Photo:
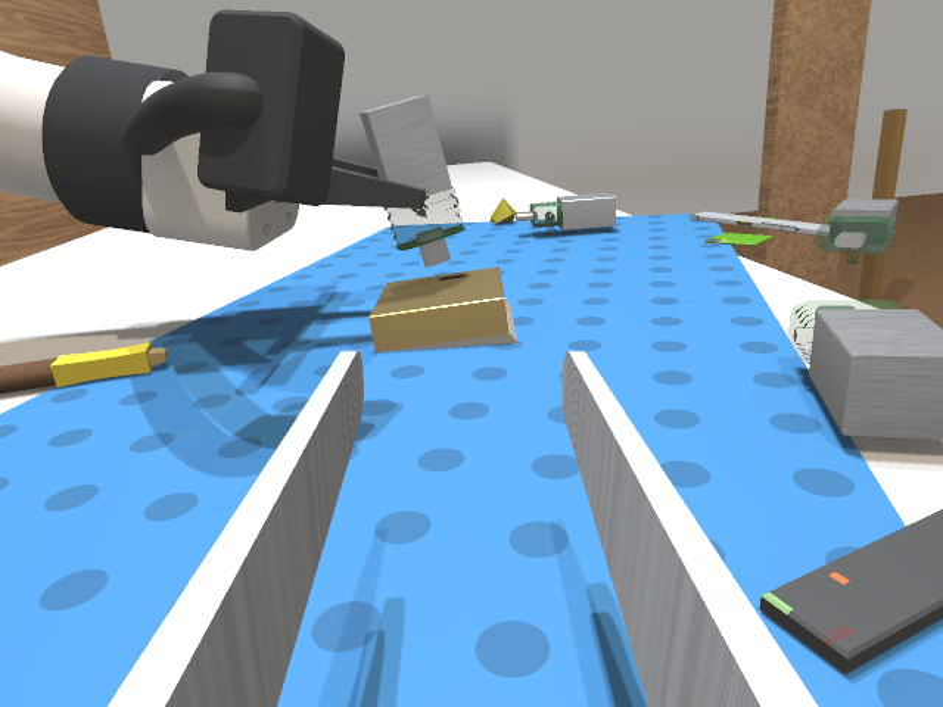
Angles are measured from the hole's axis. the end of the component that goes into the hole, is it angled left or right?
right
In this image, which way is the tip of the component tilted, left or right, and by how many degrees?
Right, 6 degrees
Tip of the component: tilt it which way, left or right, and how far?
6° to the left
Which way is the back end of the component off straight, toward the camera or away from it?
Toward the camera, by 4°.
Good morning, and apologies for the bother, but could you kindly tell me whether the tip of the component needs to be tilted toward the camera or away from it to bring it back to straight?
Toward
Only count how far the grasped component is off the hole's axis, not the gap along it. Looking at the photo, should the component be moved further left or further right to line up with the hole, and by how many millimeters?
Further right, 5.6 mm
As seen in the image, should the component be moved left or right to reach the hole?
Right
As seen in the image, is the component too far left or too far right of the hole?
Too far left
